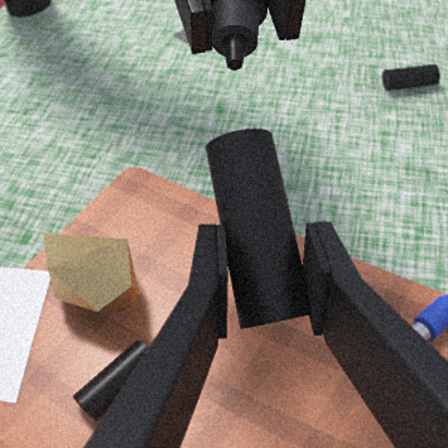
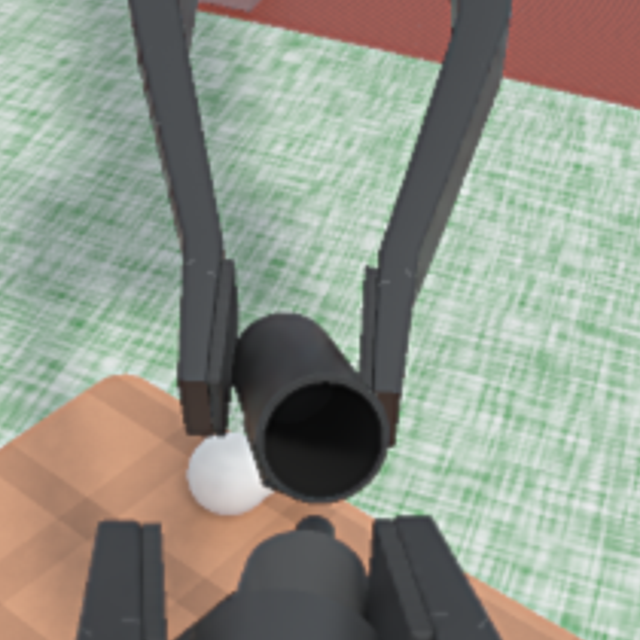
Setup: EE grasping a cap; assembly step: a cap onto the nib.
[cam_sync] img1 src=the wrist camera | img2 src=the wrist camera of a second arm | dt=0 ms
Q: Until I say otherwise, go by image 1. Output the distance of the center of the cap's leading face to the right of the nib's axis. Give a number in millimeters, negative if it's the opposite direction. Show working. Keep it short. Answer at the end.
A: Leading end at (238, 141), nib at (234, 64)
Gap along the axis ≈ 24.6 mm
Pushed straight on, it lands at (239, 72)
Its miss has a component of 4.7 px to the right
Scale that way ≈ 3.5 px/mm
Offset = 4.7 / 3.5 = 1.3 mm
So: +1.3
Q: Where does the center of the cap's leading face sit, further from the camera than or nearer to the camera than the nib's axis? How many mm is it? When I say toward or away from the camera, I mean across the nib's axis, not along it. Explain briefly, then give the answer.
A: Image 1: leading end at (238, 141), nib at (234, 64)
Image 2: leading end at (323, 440), nib at (315, 531)
Let g be the gap along the axis, d the offset away from image 1's camera, and s the offset to the right in image 1
s ≈ 1.3 mm
In image 1 it looks 19.8 mm out along the axis: 0.72 g + 0.7 d = 19.8
In image 2 it looks 11.8 mm out along the axis: 0.59 g - 0.81 d - 0.06 s = 11.8
Solving: g = 24.4 mm, d = 3.1 mm
So: further, 3.1 mm
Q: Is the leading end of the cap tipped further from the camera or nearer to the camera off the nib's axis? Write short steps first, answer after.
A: If it were straight, the cap would be seen about 53° from end-on
It's seen about 72° from end-on
Its rear end leans 72 - 53 = 19° further from the camera, so its leading end points nearer to the camera
So: nearer
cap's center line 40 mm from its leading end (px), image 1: (270, 293)
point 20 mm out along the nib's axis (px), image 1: (233, 119)
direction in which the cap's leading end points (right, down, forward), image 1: [-0.18, -0.90, 0.40]
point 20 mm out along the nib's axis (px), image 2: (332, 439)
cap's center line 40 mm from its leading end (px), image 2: (288, 375)
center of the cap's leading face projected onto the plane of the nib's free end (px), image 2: (301, 551)
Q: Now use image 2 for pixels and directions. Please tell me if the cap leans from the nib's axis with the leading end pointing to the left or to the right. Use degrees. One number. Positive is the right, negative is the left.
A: +11
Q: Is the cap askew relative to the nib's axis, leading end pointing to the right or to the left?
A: right
